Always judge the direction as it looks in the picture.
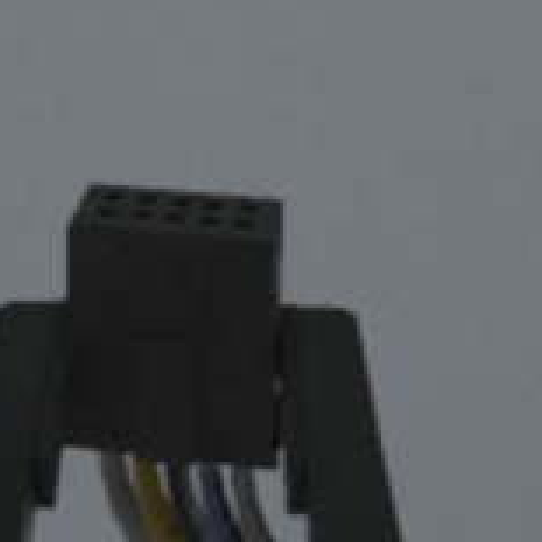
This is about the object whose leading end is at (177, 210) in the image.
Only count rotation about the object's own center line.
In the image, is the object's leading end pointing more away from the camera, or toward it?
Toward
